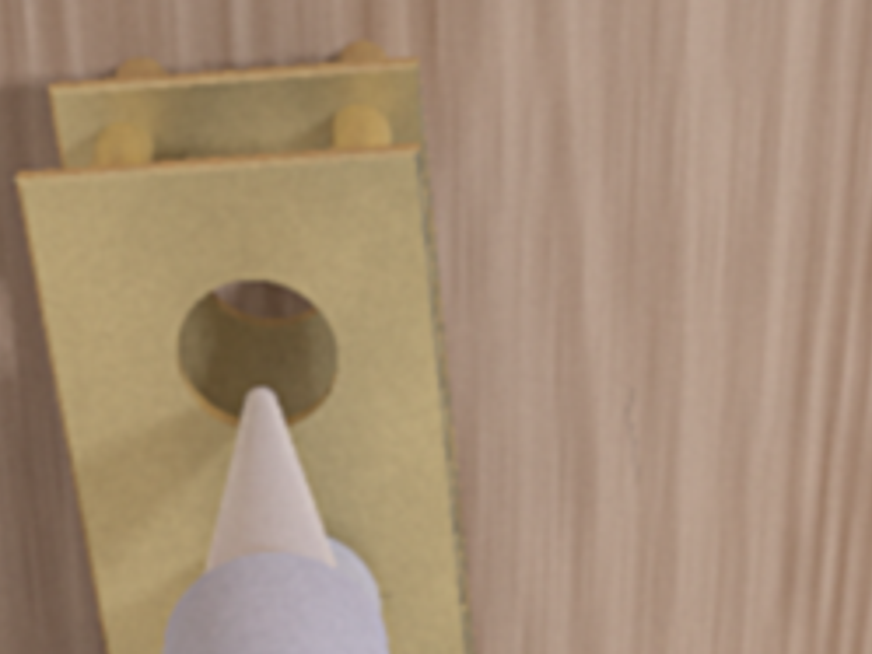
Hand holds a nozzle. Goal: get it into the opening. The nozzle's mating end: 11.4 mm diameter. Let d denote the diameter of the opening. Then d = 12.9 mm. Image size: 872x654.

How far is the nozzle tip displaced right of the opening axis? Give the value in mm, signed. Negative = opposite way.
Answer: 0.7

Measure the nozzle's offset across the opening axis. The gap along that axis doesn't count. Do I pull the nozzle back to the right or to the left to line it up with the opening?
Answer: left

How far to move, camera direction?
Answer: 2.9 mm toward the camera.

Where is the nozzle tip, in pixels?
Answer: [260, 401]

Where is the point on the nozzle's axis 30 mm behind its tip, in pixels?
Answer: [271, 575]

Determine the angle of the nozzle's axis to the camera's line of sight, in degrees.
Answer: 24°

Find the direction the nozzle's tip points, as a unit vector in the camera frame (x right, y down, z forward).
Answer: [-0.13, -0.58, 0.80]

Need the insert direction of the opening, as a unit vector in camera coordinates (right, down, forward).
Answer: [-0.06, -0.58, 0.81]

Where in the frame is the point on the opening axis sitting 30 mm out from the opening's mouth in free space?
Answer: [237, 524]

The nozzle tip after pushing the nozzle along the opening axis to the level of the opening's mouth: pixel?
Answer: [262, 391]
